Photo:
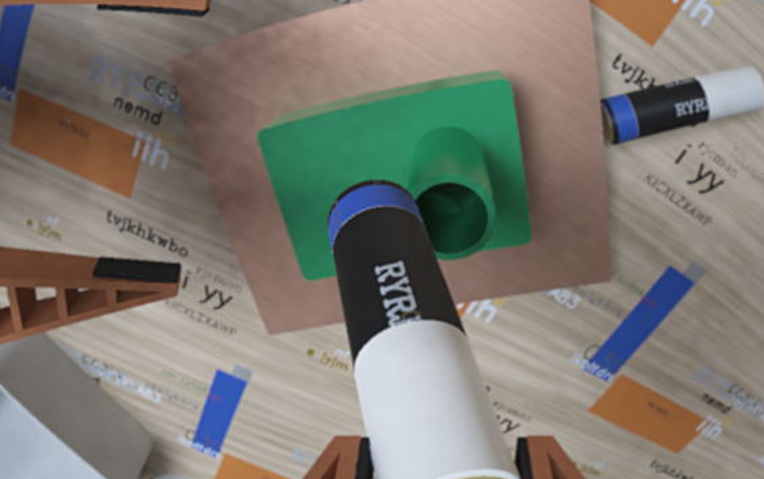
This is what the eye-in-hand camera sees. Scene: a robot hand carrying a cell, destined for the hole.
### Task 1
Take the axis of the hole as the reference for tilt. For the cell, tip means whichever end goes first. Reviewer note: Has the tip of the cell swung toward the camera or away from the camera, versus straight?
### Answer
The tip has swung 10.9° toward the camera.
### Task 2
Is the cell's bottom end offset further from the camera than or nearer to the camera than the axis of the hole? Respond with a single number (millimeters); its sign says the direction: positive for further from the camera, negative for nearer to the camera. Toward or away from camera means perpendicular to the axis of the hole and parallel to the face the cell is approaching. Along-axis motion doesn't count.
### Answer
-10.1
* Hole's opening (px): [449, 219]
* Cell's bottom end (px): [372, 217]
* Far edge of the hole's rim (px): [443, 253]
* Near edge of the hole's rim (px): [454, 182]
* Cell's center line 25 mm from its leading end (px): [395, 299]
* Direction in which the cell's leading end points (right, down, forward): [-0.25, -0.74, 0.62]
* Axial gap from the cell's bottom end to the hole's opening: 27.6 mm
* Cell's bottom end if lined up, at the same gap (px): [450, 269]
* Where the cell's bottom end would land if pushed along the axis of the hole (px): [384, 174]
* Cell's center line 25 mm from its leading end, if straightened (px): [356, 275]
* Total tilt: 19.1°
